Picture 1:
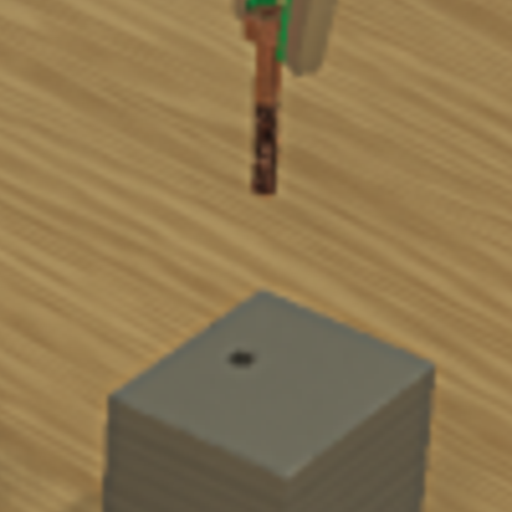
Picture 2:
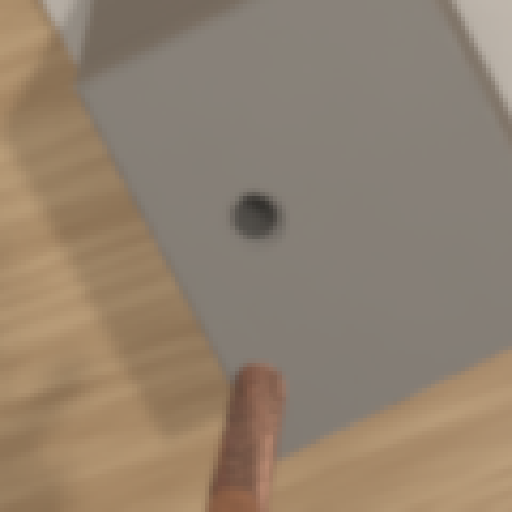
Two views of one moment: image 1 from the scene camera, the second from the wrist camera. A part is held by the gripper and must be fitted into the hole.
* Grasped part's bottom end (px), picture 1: [264, 191]
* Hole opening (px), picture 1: [240, 355]
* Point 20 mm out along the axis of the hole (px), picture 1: [248, 244]
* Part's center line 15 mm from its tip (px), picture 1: [267, 98]
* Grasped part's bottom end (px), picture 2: [260, 387]
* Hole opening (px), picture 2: [254, 220]
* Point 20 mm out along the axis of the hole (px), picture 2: [260, 349]
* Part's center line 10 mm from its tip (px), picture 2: [243, 471]
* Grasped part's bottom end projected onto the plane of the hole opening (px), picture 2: [251, 195]
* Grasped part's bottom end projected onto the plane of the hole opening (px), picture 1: [253, 351]
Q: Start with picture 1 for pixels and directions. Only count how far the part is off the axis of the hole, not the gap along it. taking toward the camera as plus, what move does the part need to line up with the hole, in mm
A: +1.4 mm
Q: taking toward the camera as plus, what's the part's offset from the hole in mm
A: -1.4 mm
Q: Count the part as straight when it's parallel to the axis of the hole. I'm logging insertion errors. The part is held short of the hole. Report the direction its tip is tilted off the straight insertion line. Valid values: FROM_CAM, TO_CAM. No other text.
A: TO_CAM
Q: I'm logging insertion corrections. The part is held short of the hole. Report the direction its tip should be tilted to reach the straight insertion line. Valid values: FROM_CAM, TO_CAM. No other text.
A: FROM_CAM
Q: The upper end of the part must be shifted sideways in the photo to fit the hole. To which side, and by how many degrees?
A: Right, 2°
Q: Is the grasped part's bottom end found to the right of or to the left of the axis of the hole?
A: Right
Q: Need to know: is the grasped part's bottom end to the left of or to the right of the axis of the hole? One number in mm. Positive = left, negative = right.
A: -1.9
